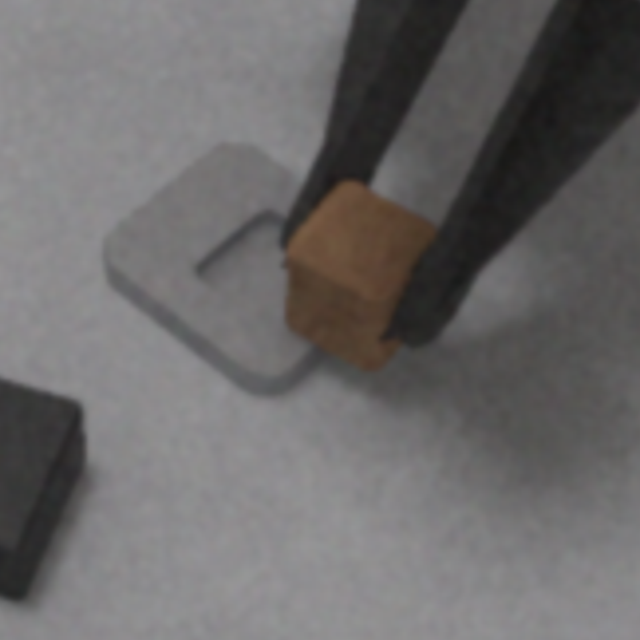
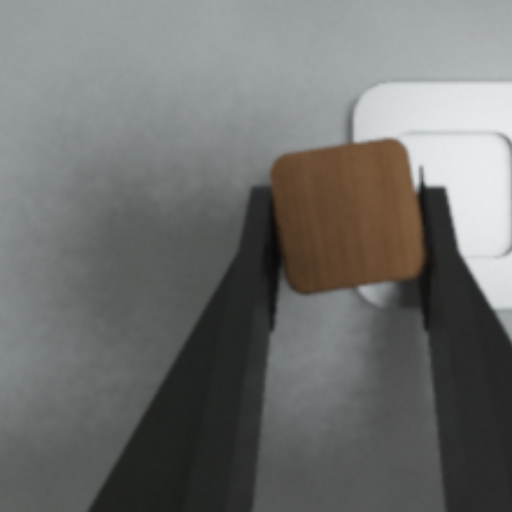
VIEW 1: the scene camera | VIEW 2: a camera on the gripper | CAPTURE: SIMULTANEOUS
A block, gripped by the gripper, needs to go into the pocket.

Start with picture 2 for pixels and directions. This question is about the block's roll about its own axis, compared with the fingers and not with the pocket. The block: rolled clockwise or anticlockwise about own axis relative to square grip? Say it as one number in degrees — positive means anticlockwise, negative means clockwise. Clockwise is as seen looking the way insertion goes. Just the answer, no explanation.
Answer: 9

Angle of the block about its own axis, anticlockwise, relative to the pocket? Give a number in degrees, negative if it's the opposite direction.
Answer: 9

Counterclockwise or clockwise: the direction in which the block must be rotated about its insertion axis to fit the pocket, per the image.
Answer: clockwise

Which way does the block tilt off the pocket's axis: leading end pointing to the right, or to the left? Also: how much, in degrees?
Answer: 0 deg

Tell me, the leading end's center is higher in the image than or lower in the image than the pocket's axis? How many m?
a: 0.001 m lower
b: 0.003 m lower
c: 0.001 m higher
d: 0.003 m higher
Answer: b

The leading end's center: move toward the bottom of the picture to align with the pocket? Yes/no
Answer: no
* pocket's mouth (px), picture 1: x=270, y=269
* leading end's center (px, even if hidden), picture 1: x=357, y=314
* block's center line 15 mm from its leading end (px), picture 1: x=361, y=263
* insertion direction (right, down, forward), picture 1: [0.04, 0.65, 0.76]
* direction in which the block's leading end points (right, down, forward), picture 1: [0.04, 0.65, 0.76]
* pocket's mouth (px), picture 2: x=454, y=194
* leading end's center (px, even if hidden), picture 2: x=348, y=214
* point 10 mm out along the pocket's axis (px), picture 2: x=461, y=193
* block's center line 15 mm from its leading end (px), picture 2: x=348, y=214
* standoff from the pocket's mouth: 0.000 m
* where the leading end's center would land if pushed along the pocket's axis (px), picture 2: x=348, y=214
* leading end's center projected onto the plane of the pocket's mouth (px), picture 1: x=357, y=314

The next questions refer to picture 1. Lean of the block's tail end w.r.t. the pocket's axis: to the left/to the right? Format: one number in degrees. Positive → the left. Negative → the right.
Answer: 0
